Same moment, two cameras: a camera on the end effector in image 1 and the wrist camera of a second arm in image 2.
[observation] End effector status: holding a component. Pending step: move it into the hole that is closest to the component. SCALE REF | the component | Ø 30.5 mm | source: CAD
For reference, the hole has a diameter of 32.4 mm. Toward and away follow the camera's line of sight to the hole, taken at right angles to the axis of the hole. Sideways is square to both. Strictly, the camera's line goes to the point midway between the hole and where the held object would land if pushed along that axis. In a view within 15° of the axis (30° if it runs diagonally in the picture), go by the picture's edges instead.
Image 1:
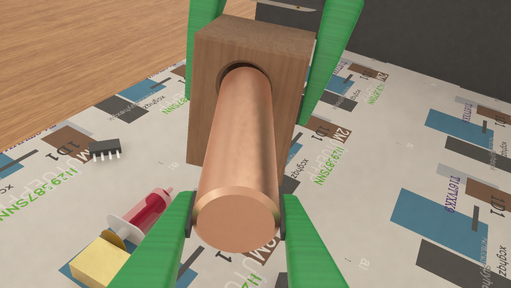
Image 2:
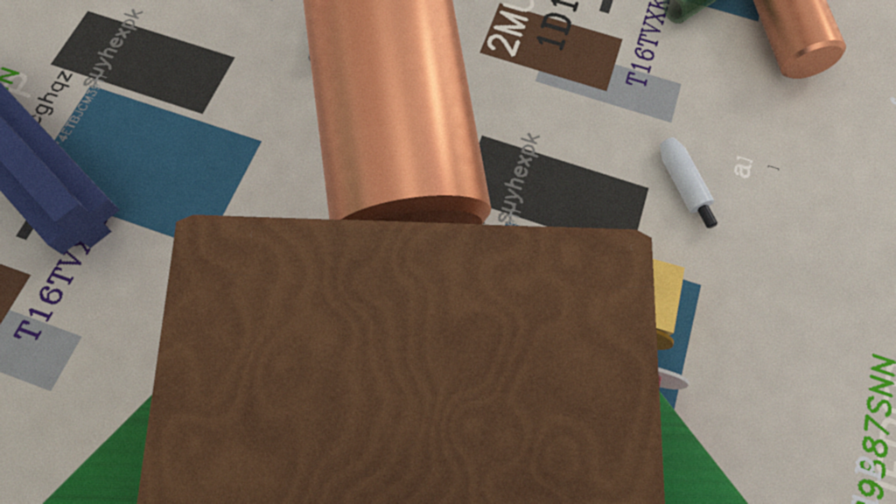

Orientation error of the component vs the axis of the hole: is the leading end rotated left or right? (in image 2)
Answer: right
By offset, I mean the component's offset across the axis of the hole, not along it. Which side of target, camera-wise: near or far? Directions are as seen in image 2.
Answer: Near.
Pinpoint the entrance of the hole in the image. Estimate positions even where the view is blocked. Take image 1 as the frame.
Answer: (243, 88)
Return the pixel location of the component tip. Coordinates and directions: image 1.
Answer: (245, 89)
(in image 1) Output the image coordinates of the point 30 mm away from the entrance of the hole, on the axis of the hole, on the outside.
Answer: (231, 107)
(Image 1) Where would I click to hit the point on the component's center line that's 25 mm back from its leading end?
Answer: (244, 107)
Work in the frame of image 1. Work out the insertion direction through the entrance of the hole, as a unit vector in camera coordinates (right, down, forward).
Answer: [0.19, -0.48, 0.86]
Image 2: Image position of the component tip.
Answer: (413, 233)
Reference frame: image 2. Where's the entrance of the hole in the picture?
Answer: (424, 260)
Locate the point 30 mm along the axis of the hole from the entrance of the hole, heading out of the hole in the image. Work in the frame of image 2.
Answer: (430, 115)
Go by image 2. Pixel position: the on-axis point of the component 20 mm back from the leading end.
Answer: (398, 136)
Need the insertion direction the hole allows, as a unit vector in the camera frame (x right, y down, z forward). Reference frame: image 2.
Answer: [-0.03, 0.97, -0.25]
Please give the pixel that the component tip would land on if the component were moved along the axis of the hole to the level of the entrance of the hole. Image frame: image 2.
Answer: (412, 258)
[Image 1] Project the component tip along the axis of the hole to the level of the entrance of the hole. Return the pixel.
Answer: (247, 86)
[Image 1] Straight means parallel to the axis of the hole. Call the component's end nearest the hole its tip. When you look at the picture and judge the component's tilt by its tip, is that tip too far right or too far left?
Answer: The tip is too far left.
